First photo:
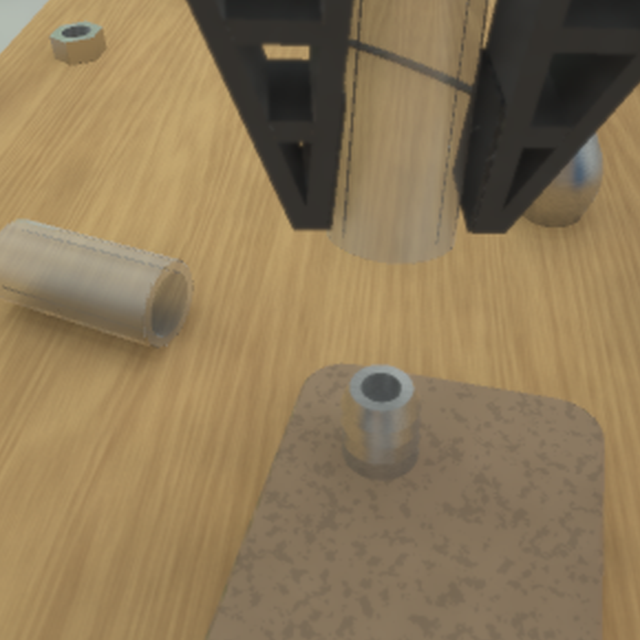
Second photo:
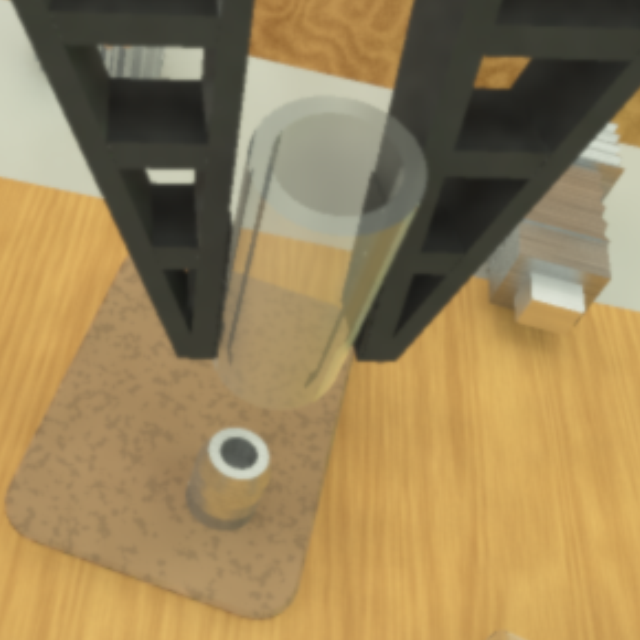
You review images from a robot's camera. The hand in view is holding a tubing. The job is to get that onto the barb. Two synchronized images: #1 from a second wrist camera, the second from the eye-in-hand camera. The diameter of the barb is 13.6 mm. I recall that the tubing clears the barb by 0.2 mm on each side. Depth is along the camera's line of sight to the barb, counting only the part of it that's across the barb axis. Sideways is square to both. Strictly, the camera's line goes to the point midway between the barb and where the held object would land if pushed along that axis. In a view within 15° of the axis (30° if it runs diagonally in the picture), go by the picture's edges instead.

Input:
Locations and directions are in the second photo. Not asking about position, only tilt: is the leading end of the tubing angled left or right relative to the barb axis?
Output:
right

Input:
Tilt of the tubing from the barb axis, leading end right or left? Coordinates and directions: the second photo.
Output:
right

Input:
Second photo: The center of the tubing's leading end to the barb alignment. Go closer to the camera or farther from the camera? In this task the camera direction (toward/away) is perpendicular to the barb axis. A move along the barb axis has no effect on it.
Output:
farther

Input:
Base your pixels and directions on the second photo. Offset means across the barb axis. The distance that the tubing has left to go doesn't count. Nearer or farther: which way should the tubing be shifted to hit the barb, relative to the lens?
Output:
Farther

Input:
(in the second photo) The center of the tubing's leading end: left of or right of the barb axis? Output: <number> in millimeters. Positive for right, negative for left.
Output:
-0.4

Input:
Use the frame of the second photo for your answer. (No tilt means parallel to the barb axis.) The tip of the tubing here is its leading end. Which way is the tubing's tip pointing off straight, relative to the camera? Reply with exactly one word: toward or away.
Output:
away

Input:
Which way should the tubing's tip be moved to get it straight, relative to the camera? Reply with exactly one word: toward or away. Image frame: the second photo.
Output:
toward
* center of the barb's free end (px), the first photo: x=381, y=387
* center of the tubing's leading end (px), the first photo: x=389, y=235
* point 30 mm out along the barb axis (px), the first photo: x=383, y=242
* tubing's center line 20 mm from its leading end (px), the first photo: x=403, y=103
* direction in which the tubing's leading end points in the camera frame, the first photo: [-0.03, 0.89, 0.45]
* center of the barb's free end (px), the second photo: x=238, y=453
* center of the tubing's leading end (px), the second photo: x=275, y=352
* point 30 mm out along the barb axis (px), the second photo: x=282, y=341
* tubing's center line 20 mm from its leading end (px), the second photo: x=300, y=274
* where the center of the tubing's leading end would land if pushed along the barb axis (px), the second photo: x=232, y=462
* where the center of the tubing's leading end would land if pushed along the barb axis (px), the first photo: x=386, y=378

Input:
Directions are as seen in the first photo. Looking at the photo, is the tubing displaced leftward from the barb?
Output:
No

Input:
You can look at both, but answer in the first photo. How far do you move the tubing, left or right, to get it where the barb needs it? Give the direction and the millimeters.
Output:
0.9 mm left

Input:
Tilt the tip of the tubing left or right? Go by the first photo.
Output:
Right

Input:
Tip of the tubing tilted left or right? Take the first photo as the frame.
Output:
Left

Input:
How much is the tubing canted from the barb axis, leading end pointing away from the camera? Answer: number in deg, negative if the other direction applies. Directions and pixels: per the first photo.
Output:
-11

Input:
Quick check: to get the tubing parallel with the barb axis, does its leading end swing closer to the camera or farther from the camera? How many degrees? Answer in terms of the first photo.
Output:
11° farther
